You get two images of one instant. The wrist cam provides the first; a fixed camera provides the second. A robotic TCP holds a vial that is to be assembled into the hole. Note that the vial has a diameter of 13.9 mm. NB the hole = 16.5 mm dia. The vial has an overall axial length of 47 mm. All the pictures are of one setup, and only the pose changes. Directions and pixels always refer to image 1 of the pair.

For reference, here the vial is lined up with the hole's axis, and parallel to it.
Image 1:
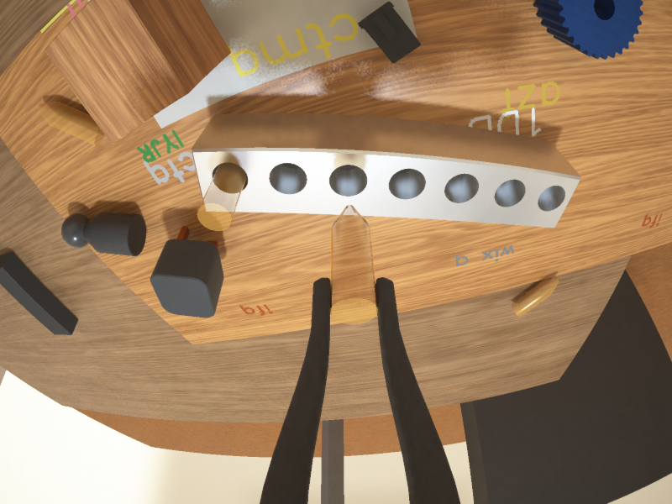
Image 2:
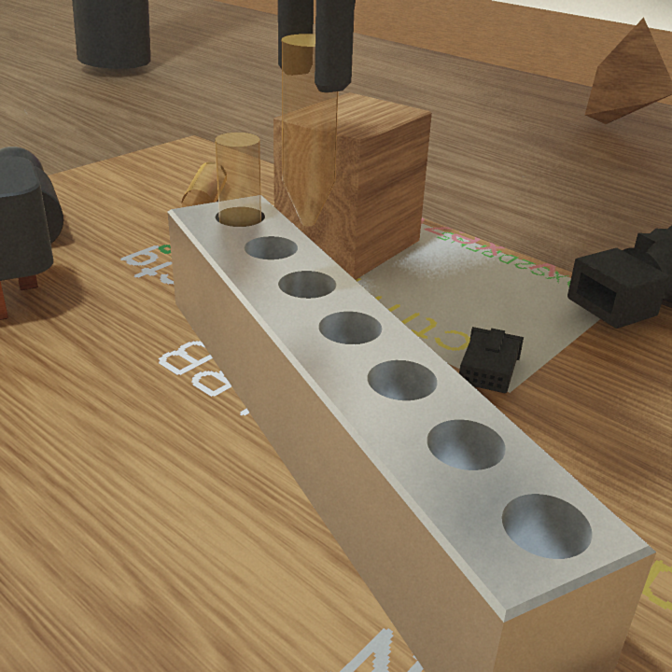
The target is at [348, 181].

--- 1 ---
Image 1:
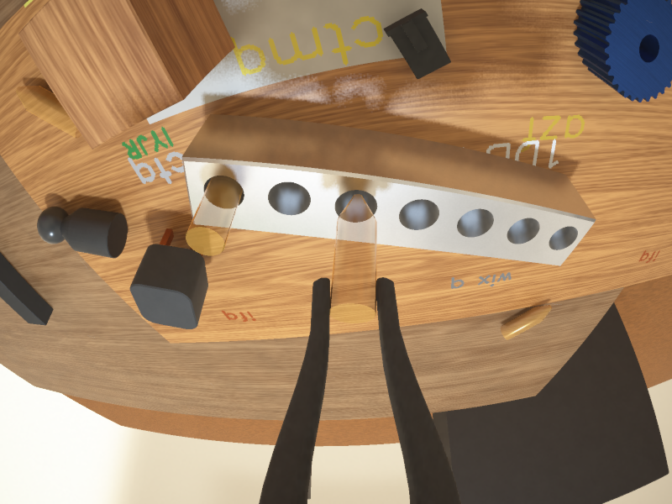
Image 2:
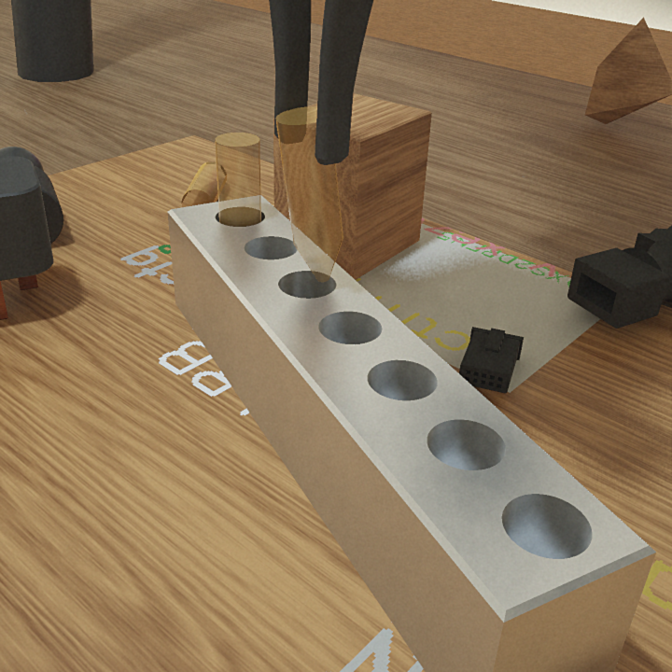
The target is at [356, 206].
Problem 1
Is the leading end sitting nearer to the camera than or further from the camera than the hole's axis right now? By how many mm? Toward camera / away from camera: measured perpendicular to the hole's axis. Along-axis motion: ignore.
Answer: 5.1 mm nearer
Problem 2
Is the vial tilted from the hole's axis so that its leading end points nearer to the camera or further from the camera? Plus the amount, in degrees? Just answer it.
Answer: 7° nearer
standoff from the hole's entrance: 0.4 mm

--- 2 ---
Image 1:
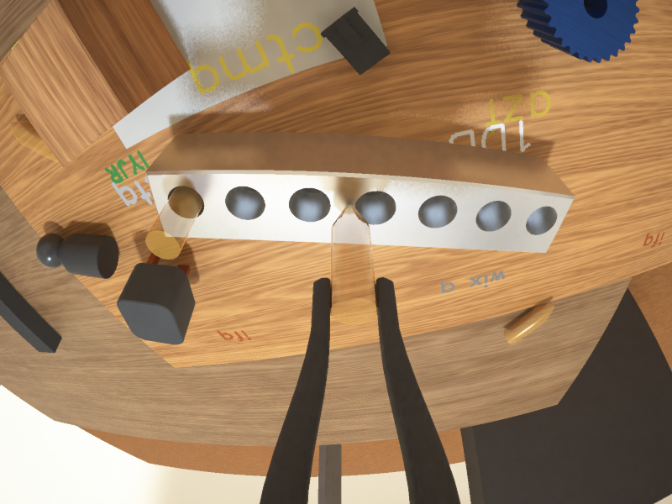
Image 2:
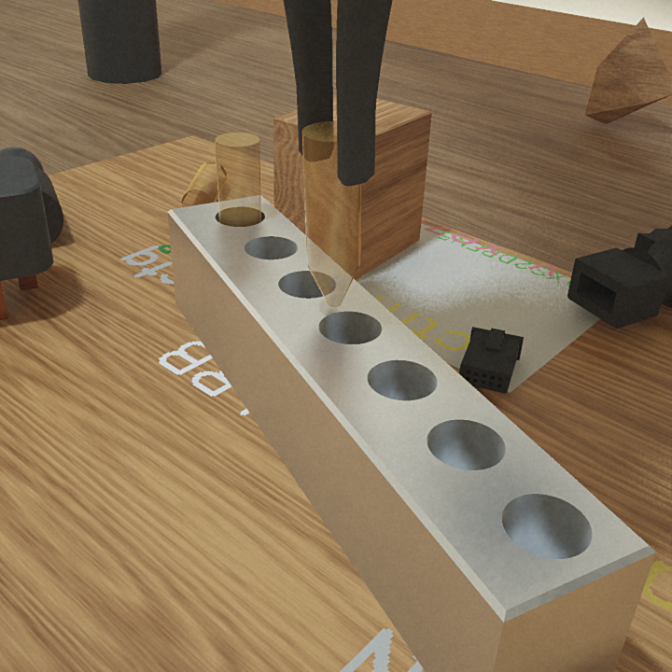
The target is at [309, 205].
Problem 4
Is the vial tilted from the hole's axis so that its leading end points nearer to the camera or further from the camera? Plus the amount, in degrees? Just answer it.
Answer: 3° nearer
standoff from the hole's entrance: 1.5 mm

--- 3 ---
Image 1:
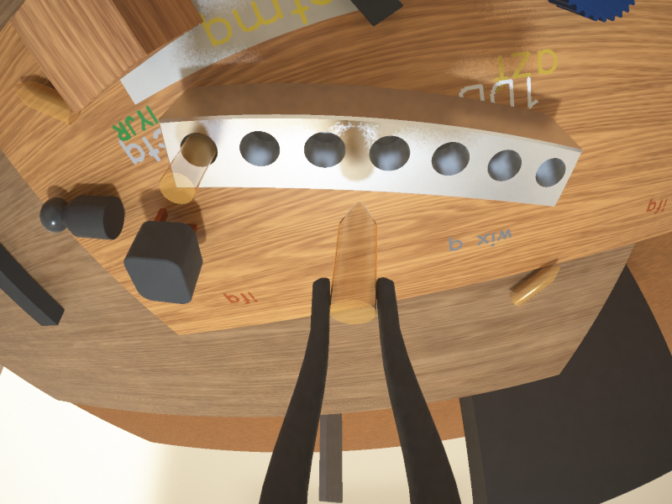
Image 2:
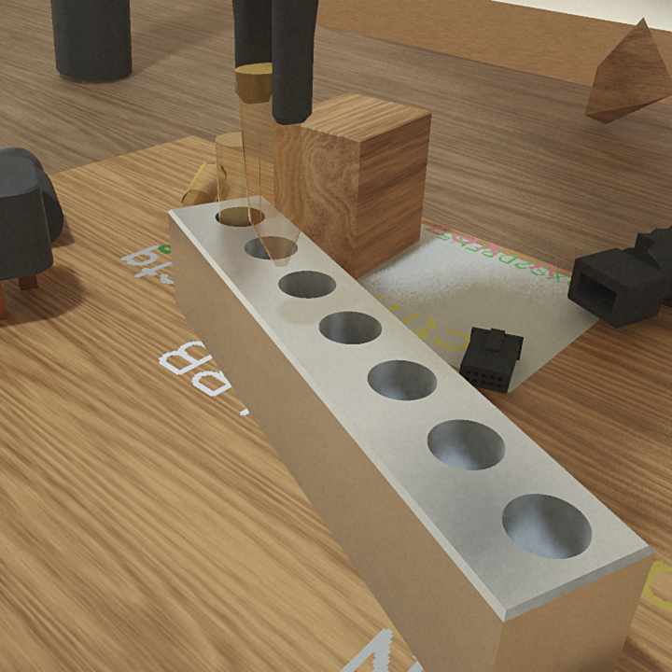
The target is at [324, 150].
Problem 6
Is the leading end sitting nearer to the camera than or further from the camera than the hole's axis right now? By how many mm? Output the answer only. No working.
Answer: 15.3 mm further
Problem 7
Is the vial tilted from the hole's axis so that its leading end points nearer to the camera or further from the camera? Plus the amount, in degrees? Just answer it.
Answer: 2° nearer
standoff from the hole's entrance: 15.8 mm

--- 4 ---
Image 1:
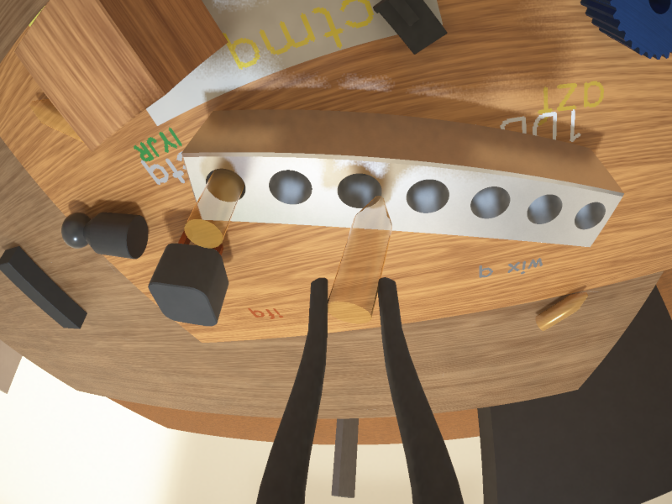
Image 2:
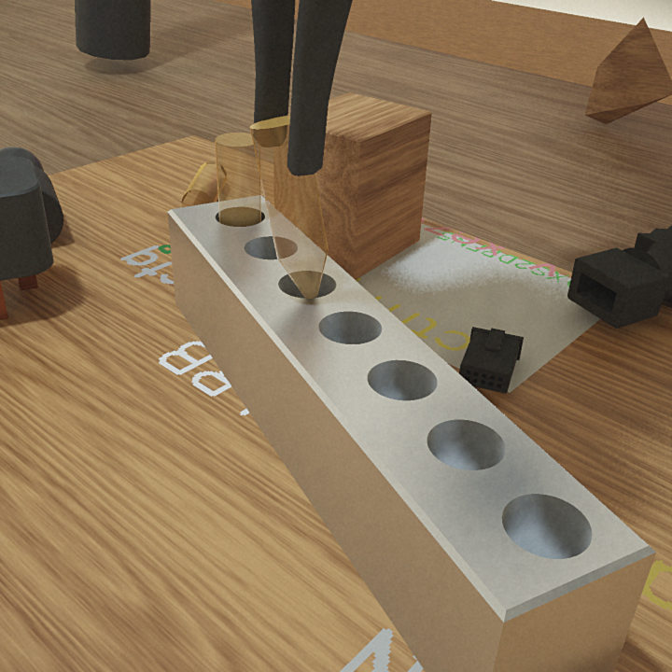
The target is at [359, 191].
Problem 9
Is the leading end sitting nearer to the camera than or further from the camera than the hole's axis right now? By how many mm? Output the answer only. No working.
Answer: 3.1 mm further
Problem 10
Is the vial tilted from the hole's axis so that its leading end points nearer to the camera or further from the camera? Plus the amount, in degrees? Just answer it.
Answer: 6° nearer
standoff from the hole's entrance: 0.5 mm
